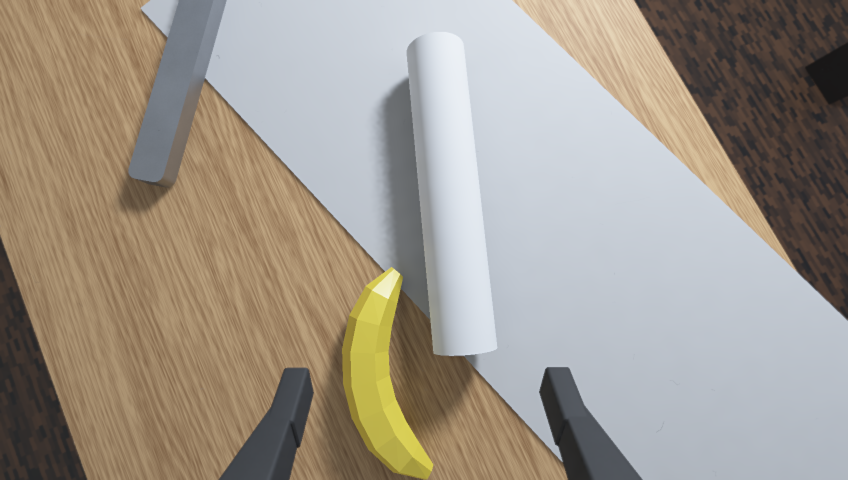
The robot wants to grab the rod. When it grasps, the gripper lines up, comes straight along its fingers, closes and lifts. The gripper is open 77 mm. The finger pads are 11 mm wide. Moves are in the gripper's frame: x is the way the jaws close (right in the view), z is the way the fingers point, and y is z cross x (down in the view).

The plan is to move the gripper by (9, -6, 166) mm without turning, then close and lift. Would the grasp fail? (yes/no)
no

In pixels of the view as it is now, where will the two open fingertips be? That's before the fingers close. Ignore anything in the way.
(378, 171) and (490, 172)

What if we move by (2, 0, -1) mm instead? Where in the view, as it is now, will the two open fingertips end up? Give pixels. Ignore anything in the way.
(315, 384) and (547, 383)

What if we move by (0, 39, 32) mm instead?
(339, 378) and (508, 378)
